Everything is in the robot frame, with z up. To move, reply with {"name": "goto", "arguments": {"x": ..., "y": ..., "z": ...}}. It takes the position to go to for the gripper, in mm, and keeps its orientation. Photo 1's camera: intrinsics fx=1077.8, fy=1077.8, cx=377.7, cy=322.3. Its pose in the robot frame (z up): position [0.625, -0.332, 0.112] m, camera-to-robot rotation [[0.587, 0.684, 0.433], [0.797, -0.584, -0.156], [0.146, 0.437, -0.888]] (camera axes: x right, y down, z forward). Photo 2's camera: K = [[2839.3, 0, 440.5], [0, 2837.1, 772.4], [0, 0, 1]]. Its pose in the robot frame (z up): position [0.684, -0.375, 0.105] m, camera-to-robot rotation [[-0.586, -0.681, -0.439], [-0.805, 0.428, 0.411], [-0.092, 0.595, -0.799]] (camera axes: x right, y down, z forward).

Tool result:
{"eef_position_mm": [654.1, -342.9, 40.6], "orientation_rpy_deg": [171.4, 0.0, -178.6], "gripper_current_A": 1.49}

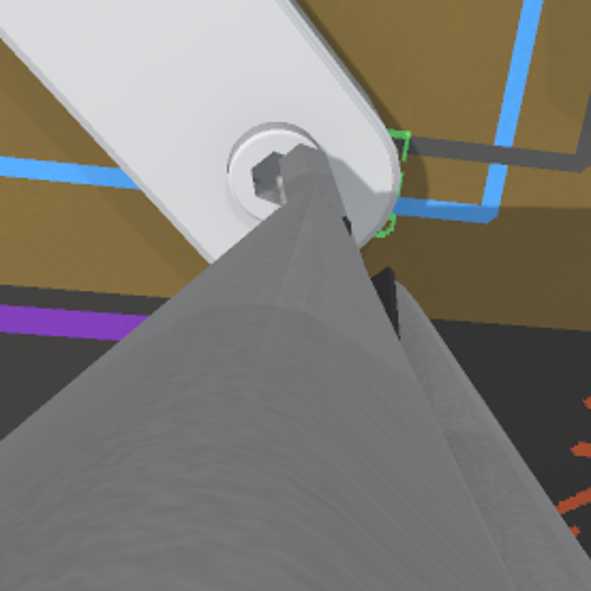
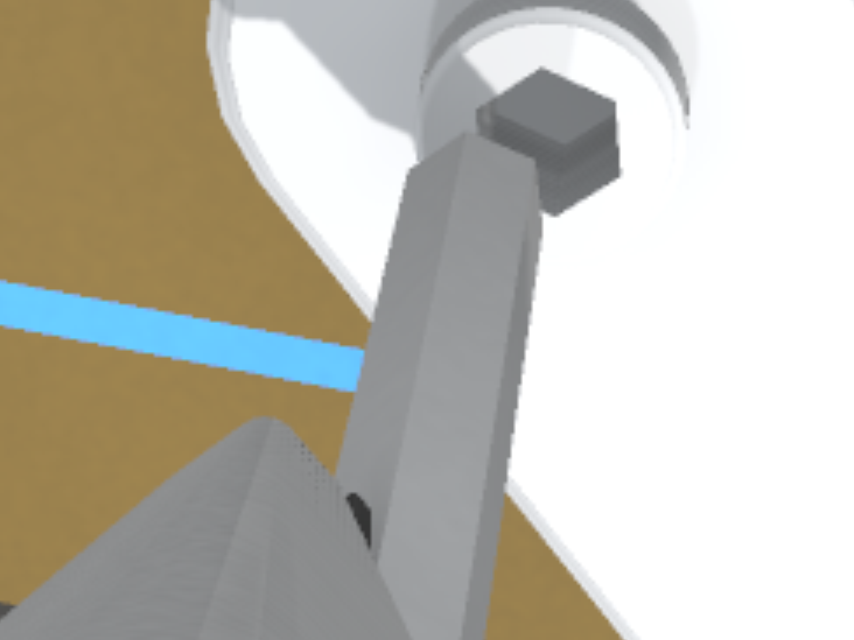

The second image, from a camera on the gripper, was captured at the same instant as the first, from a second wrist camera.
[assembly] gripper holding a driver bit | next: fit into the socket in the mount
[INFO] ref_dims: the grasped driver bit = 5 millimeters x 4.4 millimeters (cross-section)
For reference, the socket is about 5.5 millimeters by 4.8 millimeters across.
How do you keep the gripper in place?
{"name": "goto", "arguments": {"x": 654.1, "y": -342.9, "z": 40.6}}

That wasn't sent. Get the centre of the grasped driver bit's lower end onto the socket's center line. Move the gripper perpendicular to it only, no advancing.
{"name": "goto", "arguments": {"x": 653.8, "y": -345.6, "z": 40.6}}
